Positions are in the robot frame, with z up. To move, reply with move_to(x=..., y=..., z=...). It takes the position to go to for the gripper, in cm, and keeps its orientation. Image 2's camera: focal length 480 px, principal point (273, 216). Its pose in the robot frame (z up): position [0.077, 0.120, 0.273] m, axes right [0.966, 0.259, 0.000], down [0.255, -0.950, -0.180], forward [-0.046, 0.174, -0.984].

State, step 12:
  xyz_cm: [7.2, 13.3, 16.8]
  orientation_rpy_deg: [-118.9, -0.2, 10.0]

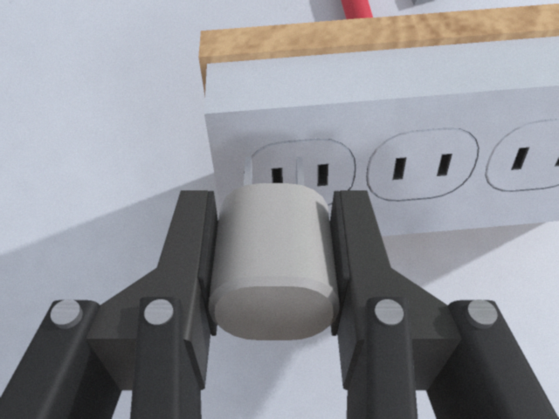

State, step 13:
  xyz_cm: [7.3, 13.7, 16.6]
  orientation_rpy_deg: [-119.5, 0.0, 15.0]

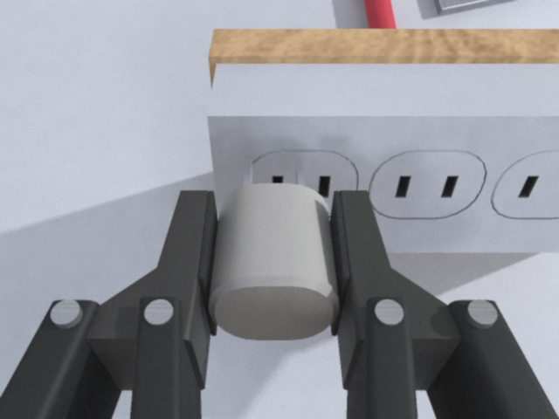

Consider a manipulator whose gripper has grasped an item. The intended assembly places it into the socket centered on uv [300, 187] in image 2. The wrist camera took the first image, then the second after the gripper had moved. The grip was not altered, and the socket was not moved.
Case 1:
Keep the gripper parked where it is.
move_to(x=7.3, y=13.7, z=16.6)
